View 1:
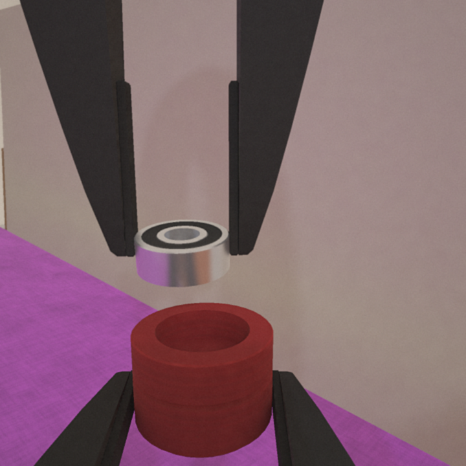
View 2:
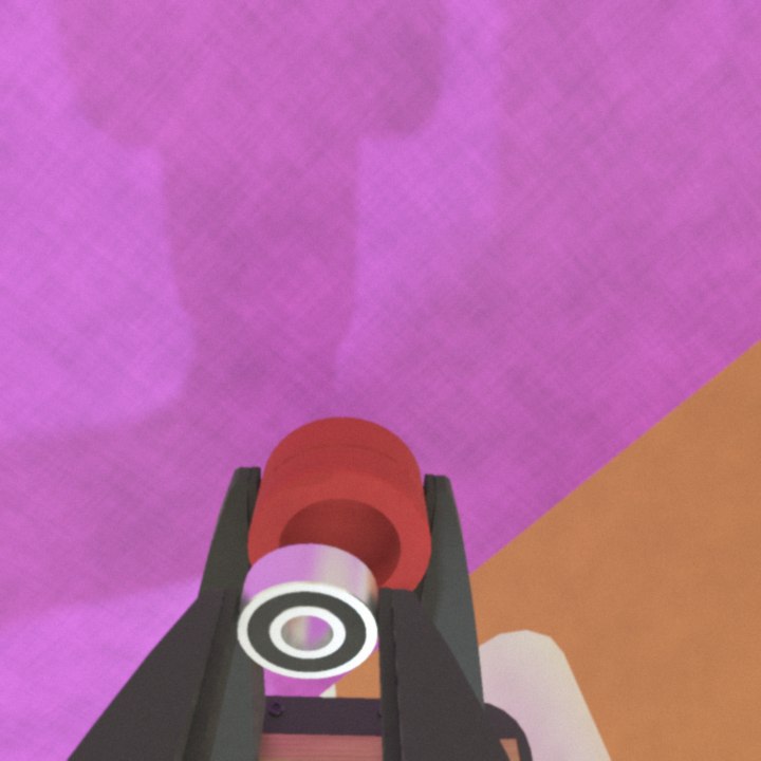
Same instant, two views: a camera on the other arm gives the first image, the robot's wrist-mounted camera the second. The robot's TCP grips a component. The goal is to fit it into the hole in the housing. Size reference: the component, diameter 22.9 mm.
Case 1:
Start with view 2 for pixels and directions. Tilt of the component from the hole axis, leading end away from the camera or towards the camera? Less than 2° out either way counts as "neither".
towards
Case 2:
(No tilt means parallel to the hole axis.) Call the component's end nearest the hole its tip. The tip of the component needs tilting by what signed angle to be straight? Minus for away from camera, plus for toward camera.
-7°
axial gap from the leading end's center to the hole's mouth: 16 mm
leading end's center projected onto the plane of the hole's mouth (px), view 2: [316, 538]
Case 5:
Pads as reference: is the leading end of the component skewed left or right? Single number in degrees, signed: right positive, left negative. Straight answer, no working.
1
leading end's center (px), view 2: [311, 593]
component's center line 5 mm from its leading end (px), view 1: [182, 247]
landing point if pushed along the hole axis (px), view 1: [185, 324]
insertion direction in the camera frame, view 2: [-0.03, -0.40, 0.92]
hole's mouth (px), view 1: [202, 328]
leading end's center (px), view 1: [183, 266]
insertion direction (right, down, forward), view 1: [0.00, 0.97, 0.23]
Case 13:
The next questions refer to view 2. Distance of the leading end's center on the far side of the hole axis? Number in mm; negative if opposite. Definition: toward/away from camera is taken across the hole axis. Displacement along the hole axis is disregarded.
-3
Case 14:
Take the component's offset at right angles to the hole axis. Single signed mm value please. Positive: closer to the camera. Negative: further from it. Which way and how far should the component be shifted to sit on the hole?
-3
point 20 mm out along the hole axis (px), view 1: [201, 251]
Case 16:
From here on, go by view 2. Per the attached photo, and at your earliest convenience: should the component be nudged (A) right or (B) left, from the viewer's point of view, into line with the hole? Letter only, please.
A
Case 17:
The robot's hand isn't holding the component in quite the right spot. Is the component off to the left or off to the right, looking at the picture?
It's off to the left.
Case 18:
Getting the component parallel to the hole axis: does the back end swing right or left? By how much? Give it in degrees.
0°
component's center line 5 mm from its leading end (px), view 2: [308, 616]
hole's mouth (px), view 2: [339, 550]
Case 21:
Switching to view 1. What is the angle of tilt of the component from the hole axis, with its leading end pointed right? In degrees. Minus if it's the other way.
1
